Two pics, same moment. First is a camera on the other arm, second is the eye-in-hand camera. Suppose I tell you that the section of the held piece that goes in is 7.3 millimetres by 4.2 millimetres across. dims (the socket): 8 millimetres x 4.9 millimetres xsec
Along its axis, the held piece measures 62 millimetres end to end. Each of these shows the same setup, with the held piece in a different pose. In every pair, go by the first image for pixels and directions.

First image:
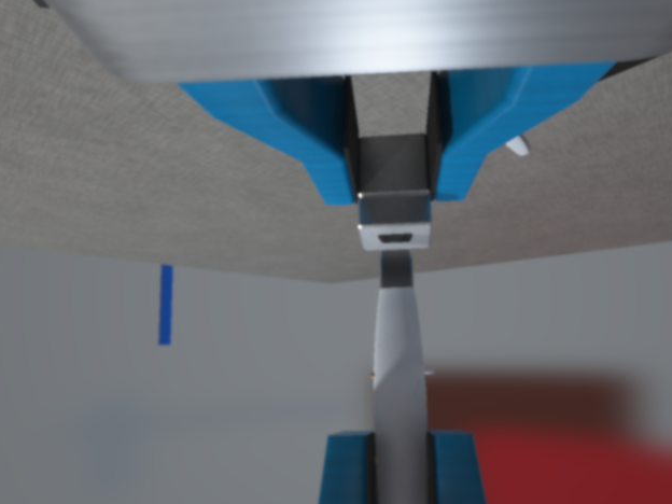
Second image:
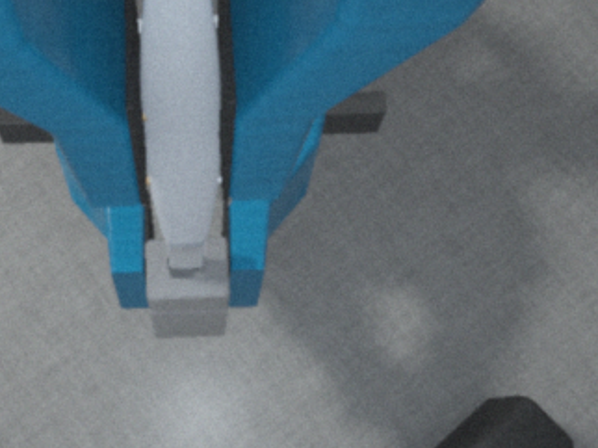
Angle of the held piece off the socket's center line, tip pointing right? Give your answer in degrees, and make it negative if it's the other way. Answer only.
0
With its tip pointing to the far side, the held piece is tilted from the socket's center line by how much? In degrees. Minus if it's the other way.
0
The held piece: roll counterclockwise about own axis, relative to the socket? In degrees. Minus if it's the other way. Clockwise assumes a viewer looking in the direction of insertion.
0
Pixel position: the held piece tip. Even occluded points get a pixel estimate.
(395, 253)
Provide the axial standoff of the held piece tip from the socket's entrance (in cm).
0.36 cm

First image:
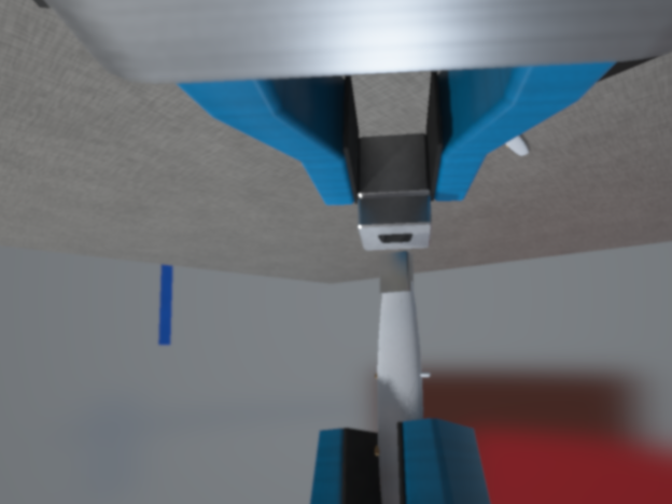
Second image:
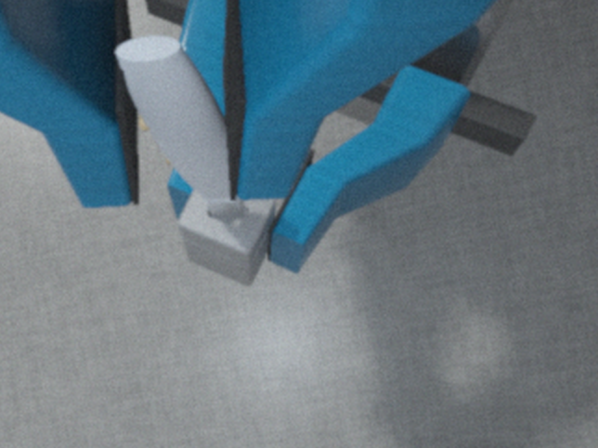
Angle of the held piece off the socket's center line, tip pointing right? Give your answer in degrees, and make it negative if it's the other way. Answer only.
+1
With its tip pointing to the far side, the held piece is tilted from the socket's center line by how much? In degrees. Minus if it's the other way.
-10
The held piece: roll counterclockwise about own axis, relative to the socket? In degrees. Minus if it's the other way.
+24
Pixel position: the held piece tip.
(397, 254)
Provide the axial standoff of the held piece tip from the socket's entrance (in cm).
0.39 cm

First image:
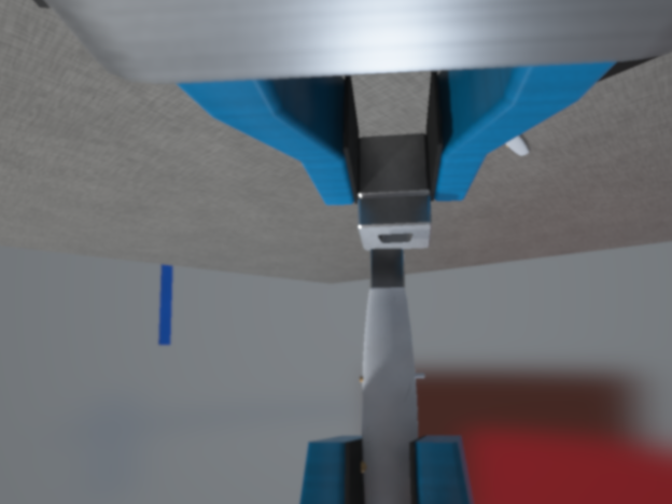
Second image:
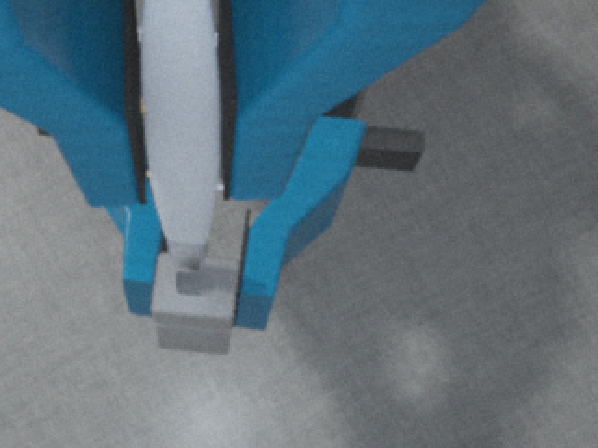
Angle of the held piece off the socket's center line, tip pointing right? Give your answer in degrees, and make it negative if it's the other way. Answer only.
0
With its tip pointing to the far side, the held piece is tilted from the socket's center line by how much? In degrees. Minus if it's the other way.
0
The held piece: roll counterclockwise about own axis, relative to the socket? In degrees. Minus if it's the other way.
-4
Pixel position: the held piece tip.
(386, 252)
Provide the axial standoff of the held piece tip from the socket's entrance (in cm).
0.46 cm

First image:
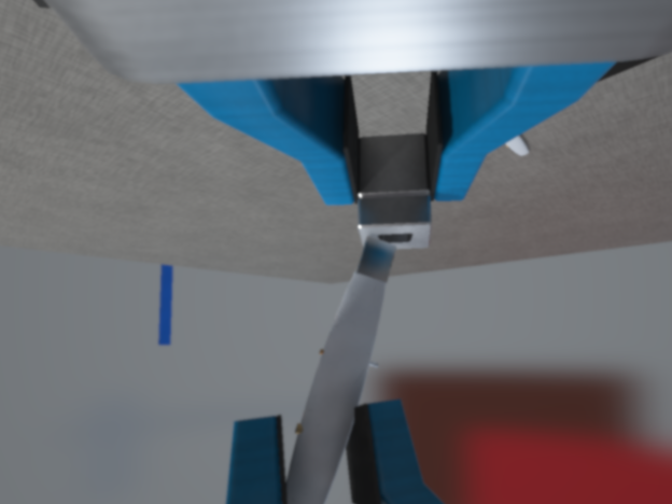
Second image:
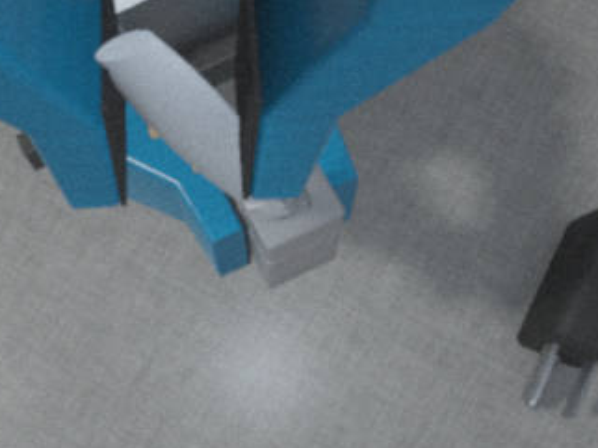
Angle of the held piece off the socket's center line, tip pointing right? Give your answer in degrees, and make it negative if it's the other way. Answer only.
+16
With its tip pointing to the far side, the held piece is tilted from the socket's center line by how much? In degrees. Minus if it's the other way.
-3
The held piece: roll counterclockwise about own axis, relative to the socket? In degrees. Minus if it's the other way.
-19
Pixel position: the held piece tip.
(380, 243)
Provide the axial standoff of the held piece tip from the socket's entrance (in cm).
0.11 cm

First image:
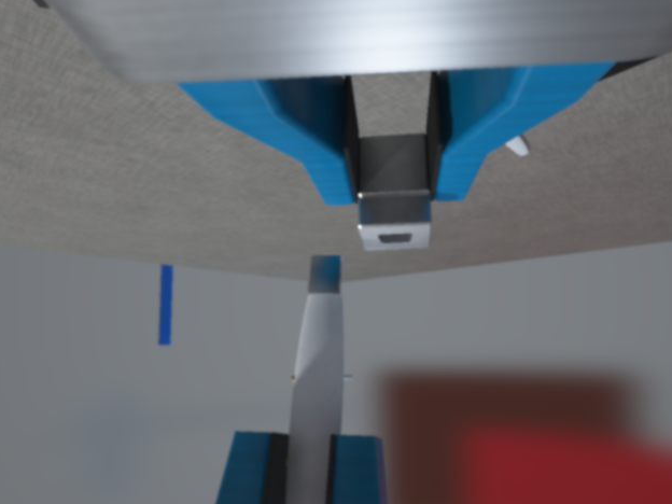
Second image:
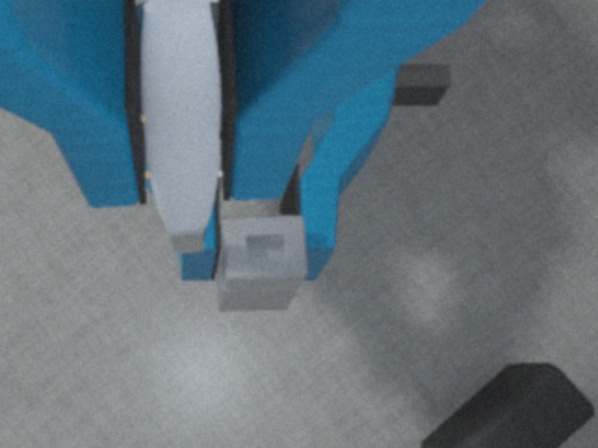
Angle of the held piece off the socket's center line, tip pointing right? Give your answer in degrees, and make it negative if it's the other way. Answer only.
+3
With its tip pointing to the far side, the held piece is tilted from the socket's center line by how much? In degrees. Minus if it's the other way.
0
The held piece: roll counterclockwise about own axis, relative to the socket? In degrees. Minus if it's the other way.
0
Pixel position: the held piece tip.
(327, 258)
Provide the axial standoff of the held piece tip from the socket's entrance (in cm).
0.41 cm
